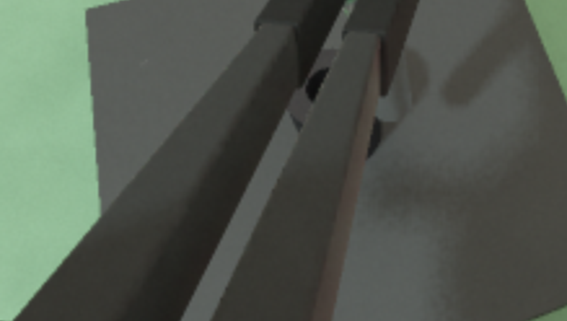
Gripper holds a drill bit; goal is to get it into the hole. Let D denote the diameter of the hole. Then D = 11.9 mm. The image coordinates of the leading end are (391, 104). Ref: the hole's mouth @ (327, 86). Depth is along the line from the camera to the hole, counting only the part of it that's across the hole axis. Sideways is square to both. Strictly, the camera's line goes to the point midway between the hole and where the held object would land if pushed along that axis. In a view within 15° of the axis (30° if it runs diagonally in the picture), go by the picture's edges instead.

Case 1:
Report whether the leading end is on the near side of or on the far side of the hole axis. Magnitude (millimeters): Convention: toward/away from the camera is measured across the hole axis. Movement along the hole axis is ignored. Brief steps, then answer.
Leading end at (391, 104), hole at (327, 86)
Gap along the axis ≈ 5.1 mm
Pushed straight in, it lands at (393, 112)
Its miss has a component of 43.2 px to the near side
Scale that way ≈ 3.26 px/mm
Offset = 43.2 / 3.26 = 13.3 mm
=> 13.3 mm to the near side
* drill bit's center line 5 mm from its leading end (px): (390, 96)
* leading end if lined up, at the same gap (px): (325, 79)
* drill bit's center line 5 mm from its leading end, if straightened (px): (390, 96)
